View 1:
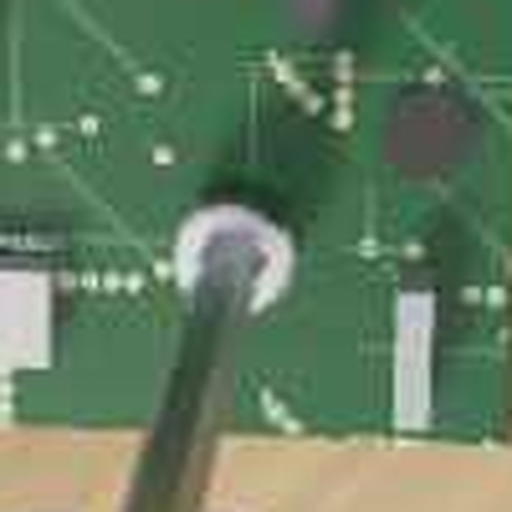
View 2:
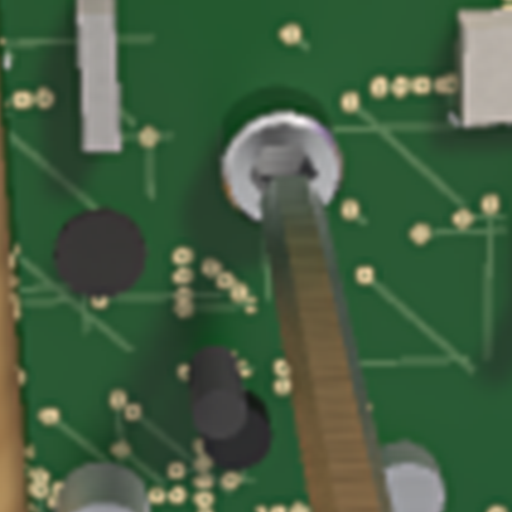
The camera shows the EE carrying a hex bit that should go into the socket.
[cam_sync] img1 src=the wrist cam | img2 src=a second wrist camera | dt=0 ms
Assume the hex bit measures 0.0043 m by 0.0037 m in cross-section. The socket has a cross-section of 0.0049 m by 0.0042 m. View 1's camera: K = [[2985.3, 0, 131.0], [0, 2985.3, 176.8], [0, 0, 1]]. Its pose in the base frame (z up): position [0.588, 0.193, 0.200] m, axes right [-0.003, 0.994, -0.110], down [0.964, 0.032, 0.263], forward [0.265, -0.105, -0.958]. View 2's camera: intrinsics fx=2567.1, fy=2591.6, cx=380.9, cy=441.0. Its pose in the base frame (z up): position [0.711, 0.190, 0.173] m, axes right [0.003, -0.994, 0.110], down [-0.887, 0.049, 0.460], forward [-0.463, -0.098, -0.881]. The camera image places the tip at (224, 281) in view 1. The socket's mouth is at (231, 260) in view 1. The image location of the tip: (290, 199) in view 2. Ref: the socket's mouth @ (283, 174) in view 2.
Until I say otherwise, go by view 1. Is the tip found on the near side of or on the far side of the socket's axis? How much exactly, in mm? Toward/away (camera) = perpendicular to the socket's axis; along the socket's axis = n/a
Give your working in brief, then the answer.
View 1: tip at (224, 281), socket at (231, 260)
View 2: tip at (290, 199), socket at (283, 174)
Let g be the gap along the axis, d the offset away from view 1's camera, and s the offset to the right in view 1
s ≈ -0.1 mm
In view 1 it looks 1.4 mm out along the axis: 0.3 g + 0.95 d = 1.4
In view 2 it looks 1.7 mm out along the axis: 0.37 g - 0.85 d - 0.37 s = 1.7
Solving: g = 4.6 mm, d = 0.0 mm
=> 0.0 mm
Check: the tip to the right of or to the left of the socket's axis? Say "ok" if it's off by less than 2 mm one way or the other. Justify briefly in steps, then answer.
Tip at (224, 281), socket at (231, 260)
Gap along the axis ≈ 4.6 mm
Pushed straight in, it lands at (230, 260)
Its miss has a component of 1.2 px left
Scale that way ≈ 14.95 px/mm
Offset = 1.2 / 14.95 = 0.1 mm
=> ok
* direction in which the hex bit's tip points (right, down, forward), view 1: [0.11, -0.25, 0.96]
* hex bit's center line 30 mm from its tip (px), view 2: (331, 406)
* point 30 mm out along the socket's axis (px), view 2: (322, 365)
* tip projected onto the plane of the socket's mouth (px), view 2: (284, 173)
